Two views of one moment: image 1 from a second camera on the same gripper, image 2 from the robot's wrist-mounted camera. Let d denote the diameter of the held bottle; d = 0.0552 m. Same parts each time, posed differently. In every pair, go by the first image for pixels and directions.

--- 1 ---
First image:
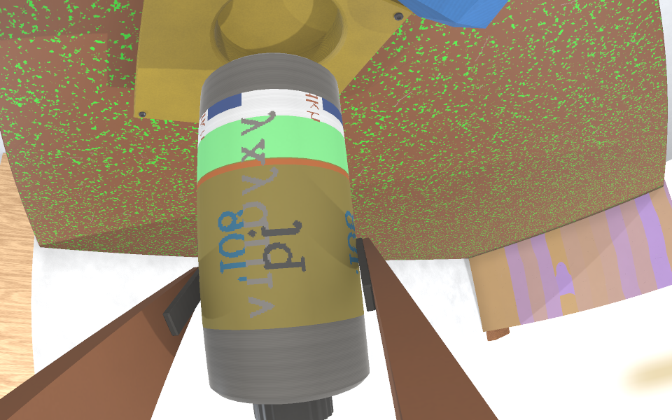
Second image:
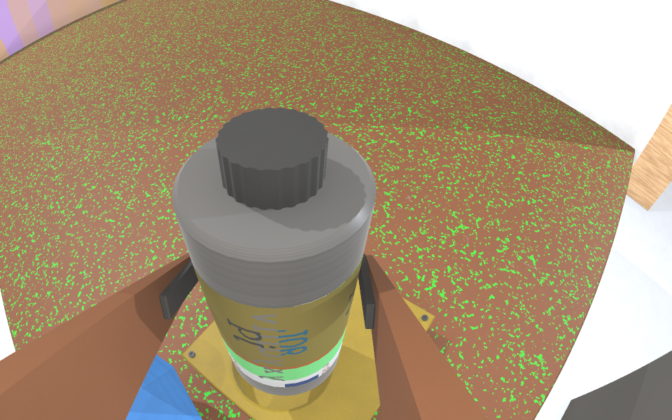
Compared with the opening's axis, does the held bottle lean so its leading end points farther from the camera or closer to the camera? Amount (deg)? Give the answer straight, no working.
5.8° closer

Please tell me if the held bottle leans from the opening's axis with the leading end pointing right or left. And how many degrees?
2.0° right

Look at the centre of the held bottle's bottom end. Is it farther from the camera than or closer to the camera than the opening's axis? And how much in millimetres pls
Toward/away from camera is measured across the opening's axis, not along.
1 mm farther
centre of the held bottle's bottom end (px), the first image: (269, 91)
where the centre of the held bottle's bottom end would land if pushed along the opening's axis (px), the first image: (266, 39)
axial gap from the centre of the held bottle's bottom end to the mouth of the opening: 31 mm

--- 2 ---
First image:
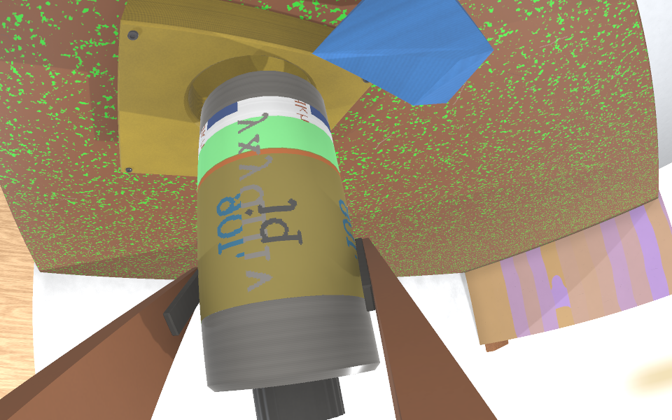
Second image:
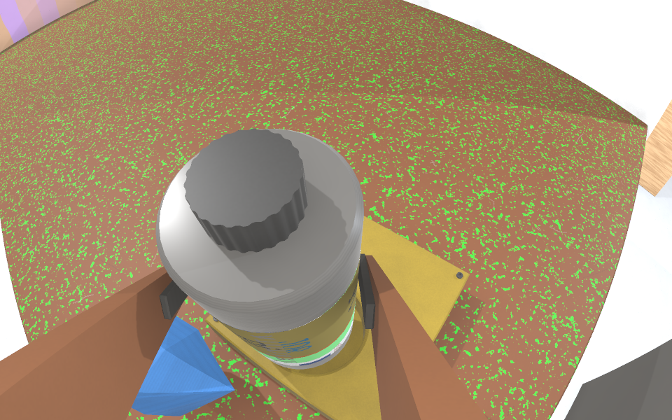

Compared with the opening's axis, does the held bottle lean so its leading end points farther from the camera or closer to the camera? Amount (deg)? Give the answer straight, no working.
6.7° farther

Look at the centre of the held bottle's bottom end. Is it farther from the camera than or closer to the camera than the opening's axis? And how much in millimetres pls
3 mm closer
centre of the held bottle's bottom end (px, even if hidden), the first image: (263, 115)
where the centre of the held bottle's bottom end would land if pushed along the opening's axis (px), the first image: (262, 98)
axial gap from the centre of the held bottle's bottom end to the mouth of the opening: 10 mm

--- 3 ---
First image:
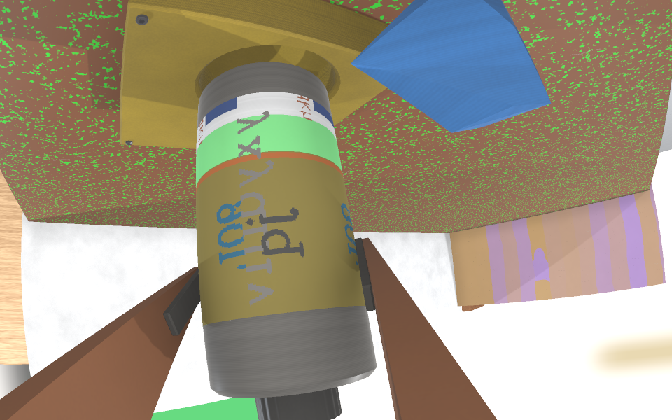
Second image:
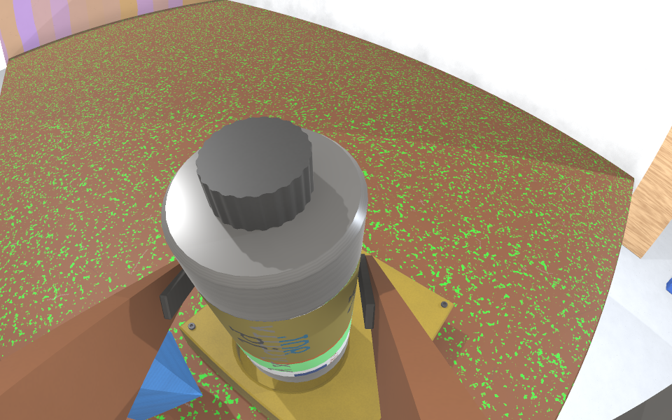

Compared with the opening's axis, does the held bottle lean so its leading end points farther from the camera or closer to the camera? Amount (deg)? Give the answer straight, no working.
10.1° farther

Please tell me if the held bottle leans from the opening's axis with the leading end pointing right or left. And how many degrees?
2.1° left

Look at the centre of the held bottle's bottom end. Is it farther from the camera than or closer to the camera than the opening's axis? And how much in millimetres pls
2 mm farther
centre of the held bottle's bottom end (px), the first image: (263, 103)
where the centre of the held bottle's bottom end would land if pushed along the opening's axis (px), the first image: (263, 91)
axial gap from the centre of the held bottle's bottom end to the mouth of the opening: 6 mm
